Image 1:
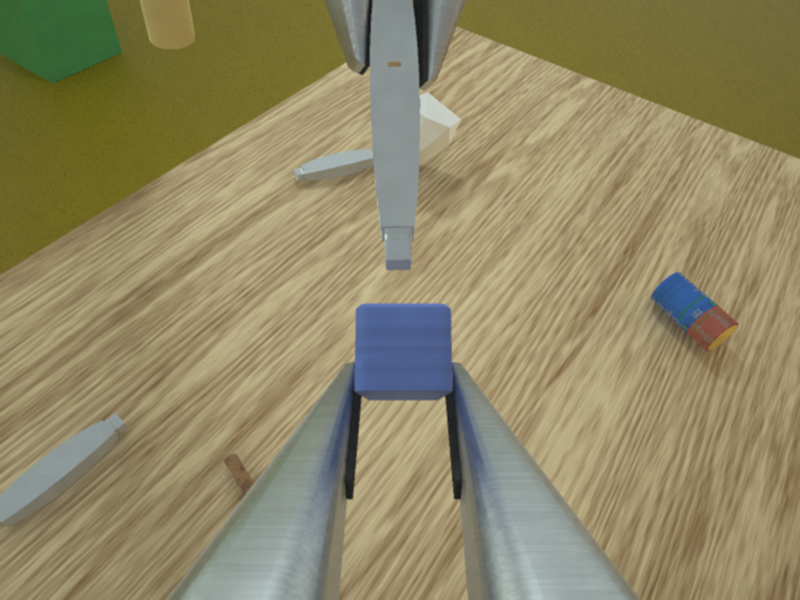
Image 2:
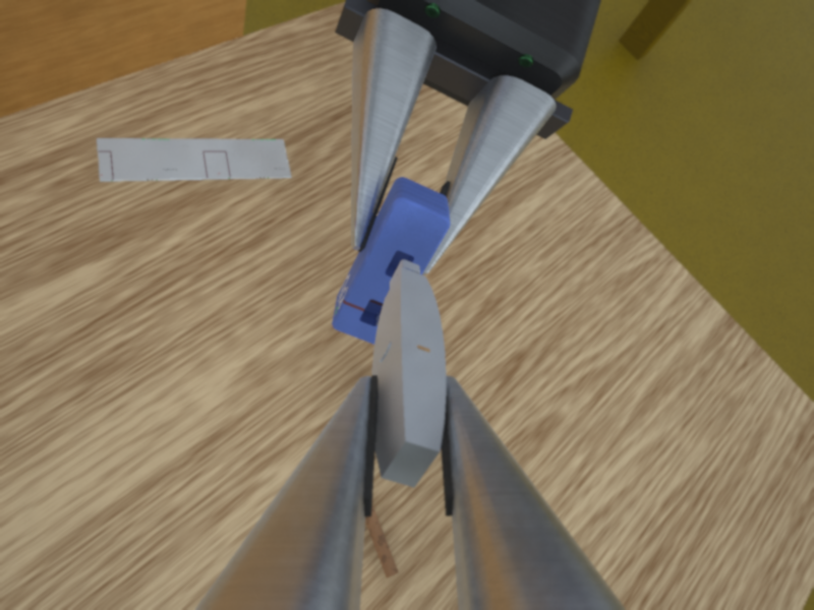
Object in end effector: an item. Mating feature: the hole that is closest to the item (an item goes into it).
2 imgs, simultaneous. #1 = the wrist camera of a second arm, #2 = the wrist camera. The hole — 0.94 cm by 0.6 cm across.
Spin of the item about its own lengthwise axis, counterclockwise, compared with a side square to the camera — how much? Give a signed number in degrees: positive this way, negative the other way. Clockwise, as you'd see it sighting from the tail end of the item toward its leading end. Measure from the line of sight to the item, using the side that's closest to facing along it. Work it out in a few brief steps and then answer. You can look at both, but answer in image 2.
Across its leading end, its midline runs from (395, 270) to (413, 277)
Square to the camera, that would run from (394, 274) to (414, 274)
So it's rolled about 26° clockwise
Answer: -26
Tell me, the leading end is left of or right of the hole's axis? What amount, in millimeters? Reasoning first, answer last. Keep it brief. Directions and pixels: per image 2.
Leading end at (404, 274), hole at (399, 265)
Gap along the axis ≈ 11.4 mm
Pushed straight in, it lands at (404, 254)
Its miss has a component of 5.2 px right
Scale that way ≈ 3.37 px/mm
Offset = 5.2 / 3.37 = 1.5 mm
Answer: Right, 1.5 mm
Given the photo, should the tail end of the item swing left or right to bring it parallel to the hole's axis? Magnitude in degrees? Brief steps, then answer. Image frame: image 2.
Leading end at (404, 274)
50 mm back along its center line: (408, 398)
If it were straight, that would be at (402, 396)
The difference has a component of 5.4 px right
At about 4.75 px/mm, that's 5.4 / 4.75 = 1.1 mm
Its tail end leans asin(1.1 / 50) = 1° that way, so its leading end points left
Answer: Left, 1°
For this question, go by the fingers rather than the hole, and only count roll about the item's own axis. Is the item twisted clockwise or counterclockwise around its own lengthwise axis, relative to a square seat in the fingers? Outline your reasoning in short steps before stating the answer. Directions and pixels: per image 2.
Across its leading end, its midline runs from (395, 270) to (413, 277)
Square in the fingers, that would run from (394, 274) to (414, 274)
So it's rolled about 25° clockwise
Answer: Clockwise
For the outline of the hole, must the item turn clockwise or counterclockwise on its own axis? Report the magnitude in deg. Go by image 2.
Clockwise, 1°
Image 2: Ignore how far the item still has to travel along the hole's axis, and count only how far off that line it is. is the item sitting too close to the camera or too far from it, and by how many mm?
too close to the camera, 3.9 mm
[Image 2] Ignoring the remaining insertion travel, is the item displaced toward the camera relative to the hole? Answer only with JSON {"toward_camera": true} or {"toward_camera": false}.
{"toward_camera": true}
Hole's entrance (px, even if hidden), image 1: (397, 320)
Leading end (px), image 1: (398, 265)
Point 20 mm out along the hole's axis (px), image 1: (397, 232)
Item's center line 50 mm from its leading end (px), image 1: (393, 56)
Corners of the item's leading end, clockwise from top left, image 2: (402, 258), (419, 265), (406, 289), (389, 282)
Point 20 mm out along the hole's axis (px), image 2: (398, 302)
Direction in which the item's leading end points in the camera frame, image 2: [-0.02, -0.56, 0.83]
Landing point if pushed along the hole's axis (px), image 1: (398, 317)
